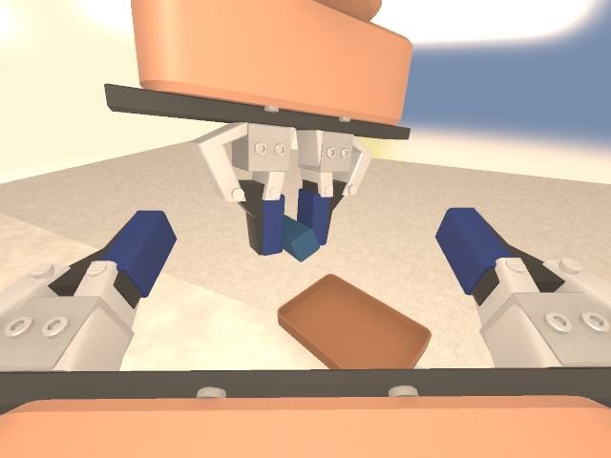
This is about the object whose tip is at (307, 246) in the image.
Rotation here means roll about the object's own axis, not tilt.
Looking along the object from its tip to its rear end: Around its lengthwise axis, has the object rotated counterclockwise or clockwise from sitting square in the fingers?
Counterclockwise
